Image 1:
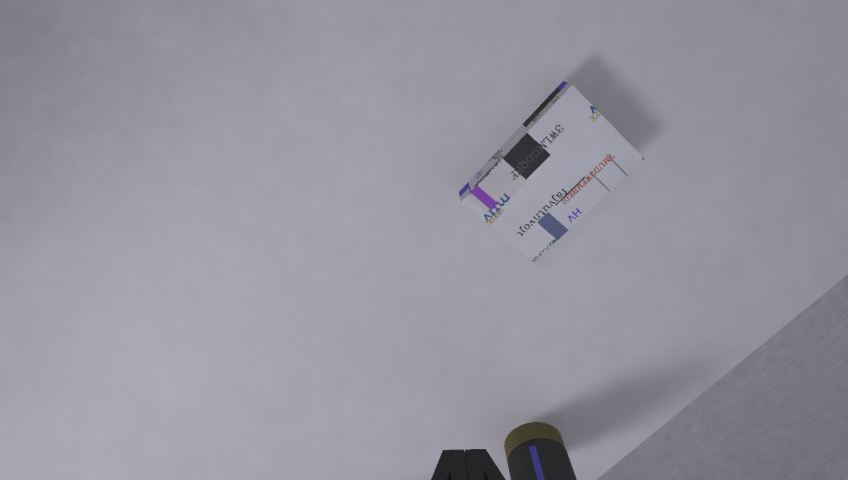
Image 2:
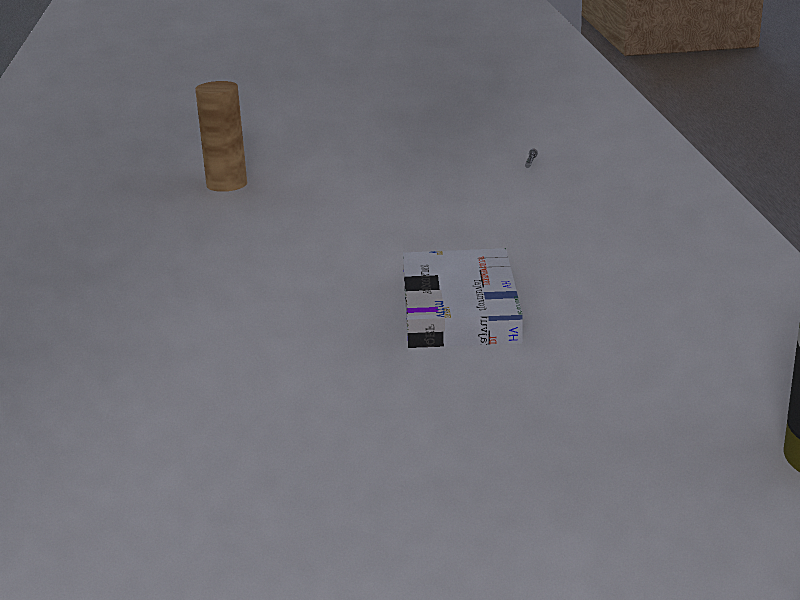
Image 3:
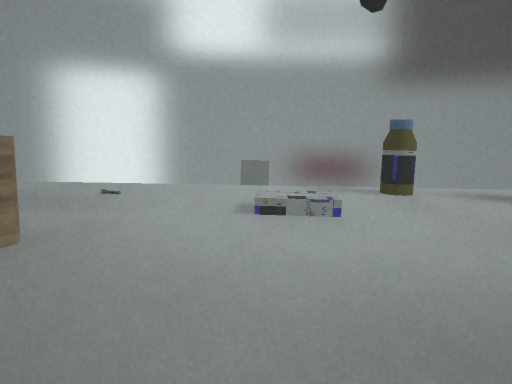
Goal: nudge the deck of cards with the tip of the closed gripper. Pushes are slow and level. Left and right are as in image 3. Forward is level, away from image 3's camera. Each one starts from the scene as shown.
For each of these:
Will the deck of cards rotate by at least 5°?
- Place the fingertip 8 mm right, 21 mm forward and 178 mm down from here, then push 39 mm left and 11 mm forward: No
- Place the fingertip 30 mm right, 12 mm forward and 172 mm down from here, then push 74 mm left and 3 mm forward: Yes
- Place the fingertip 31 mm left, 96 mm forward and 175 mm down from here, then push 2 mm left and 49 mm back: Yes
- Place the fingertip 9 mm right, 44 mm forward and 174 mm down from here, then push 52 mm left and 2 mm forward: Yes
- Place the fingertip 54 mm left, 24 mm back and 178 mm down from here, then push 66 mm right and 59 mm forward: Yes
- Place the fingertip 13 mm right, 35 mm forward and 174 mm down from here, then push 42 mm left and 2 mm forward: No
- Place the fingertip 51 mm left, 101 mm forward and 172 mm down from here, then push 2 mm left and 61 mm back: No
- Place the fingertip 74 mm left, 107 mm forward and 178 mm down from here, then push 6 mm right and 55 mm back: Yes
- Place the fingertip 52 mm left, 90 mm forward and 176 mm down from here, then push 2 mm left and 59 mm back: No
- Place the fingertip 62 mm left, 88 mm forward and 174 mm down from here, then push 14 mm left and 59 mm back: Yes
